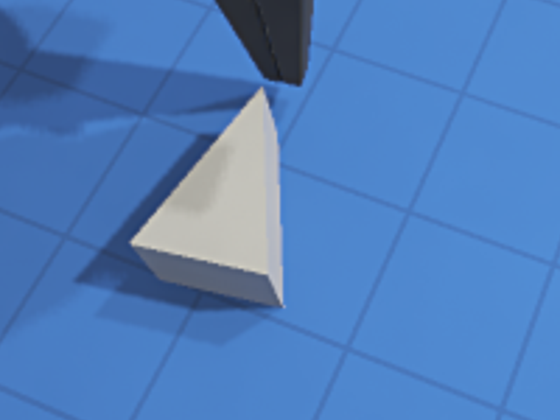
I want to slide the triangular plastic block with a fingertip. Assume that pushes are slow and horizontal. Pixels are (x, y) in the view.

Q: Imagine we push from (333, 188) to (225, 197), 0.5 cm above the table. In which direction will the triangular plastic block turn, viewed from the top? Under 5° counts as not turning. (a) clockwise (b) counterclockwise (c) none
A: b
